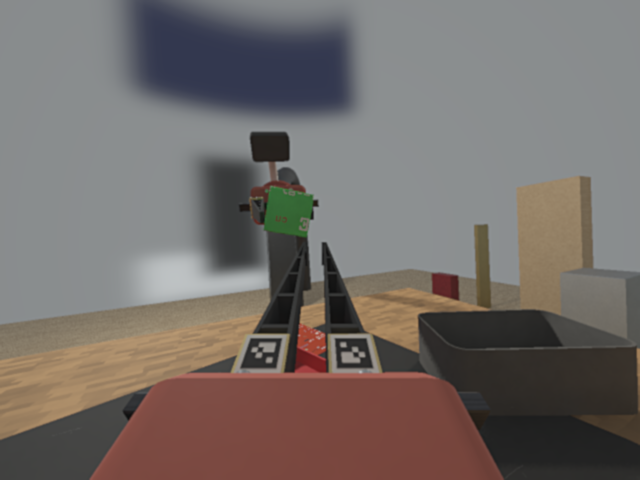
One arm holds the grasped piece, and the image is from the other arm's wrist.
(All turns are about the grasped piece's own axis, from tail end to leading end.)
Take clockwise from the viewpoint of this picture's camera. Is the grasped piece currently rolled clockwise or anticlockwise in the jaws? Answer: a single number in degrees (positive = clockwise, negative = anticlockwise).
14.0
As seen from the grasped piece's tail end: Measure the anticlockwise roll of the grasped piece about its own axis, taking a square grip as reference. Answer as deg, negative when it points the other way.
14.0
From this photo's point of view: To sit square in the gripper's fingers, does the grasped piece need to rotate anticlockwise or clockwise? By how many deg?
Anticlockwise, 14.0°
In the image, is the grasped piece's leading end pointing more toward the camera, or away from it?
Toward
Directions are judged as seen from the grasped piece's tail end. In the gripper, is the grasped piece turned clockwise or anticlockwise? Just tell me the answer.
Anticlockwise
